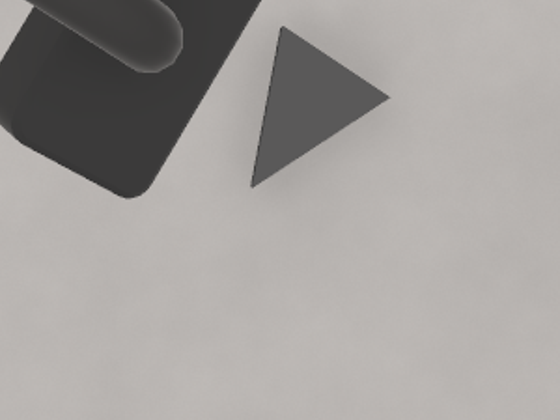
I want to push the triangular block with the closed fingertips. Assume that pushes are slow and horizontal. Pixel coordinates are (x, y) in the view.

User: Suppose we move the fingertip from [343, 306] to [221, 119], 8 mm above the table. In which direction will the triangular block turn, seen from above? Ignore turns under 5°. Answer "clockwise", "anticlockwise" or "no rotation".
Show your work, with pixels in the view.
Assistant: In the view, it goes mostly up.
The center of mass is at [306, 103].
The push's line passes left of the center of mass.
Pushing up, left of the center of mass, turns it clockwise.
Answer: clockwise
